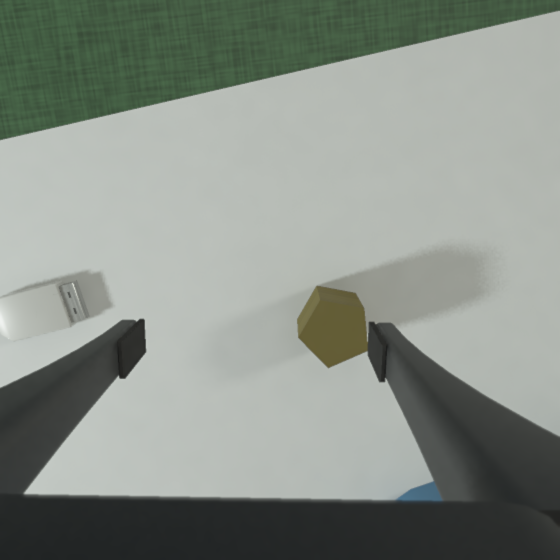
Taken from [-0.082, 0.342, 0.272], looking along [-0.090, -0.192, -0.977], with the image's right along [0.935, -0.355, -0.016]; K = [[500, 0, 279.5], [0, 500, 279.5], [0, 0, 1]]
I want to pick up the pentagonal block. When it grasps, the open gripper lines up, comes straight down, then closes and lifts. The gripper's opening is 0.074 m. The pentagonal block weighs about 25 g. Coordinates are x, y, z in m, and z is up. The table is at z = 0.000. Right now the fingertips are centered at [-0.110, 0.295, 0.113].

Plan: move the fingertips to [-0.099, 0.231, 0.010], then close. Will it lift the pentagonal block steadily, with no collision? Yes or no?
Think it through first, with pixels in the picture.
Open fingertips: [261, 372] and [394, 374]
Their height above the table: 0.010 m
Way in: clear.
Between the pads: nothing. They close 0.006 m to the side of it.
Answer: No

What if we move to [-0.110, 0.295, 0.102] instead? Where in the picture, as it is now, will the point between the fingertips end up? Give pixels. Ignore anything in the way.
[258, 326]

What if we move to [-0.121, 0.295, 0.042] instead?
[245, 295]

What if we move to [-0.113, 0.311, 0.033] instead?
[249, 255]

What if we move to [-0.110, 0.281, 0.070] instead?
[275, 334]
